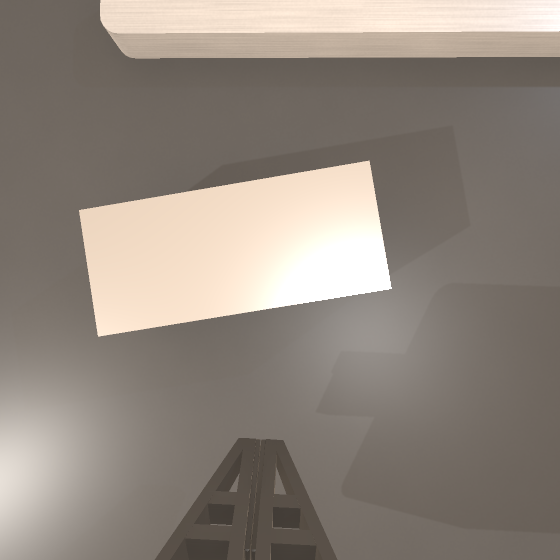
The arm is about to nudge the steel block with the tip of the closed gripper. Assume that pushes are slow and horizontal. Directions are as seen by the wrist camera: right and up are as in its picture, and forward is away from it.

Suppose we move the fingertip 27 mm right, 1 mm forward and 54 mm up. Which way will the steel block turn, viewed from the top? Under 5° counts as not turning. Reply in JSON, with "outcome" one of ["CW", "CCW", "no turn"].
{"outcome": "CCW"}
